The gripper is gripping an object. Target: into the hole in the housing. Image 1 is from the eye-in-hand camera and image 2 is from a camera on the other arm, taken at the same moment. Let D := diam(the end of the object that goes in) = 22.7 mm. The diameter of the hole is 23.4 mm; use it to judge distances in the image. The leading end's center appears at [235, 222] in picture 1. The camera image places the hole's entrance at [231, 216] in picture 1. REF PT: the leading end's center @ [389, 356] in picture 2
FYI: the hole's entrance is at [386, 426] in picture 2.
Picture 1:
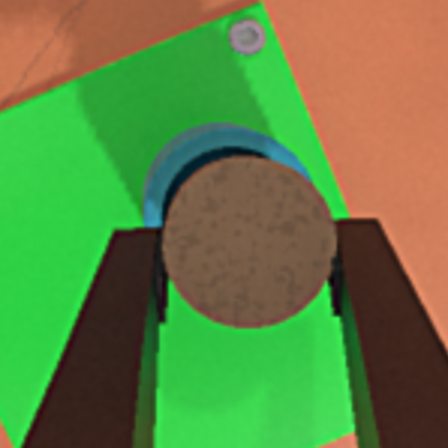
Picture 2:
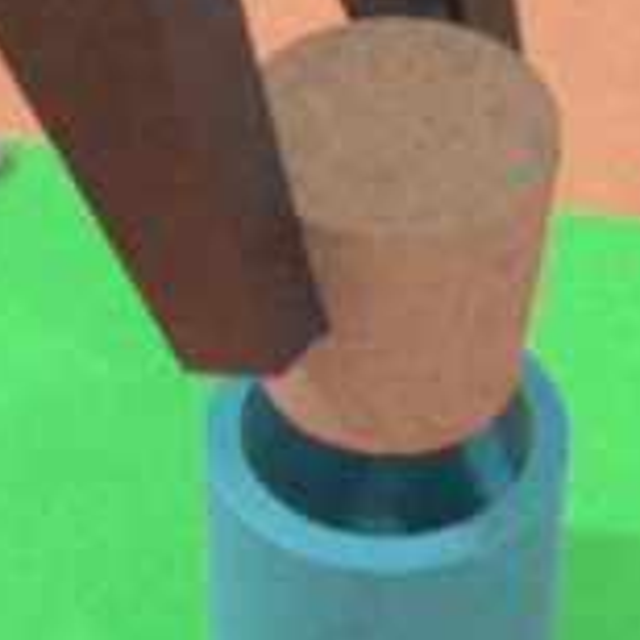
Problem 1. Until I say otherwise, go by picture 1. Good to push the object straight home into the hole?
Yes. It's lined up and straight, so guide it straight in.
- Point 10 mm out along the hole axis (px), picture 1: [237, 223]
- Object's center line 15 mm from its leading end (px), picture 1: [244, 234]
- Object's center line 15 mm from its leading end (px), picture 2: [394, 216]
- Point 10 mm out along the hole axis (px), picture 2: [389, 338]
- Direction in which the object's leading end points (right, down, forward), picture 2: [-0.03, 0.73, 0.69]
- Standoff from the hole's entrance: 8 mm
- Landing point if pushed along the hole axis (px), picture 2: [387, 425]
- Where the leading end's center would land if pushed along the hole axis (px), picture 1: [230, 216]
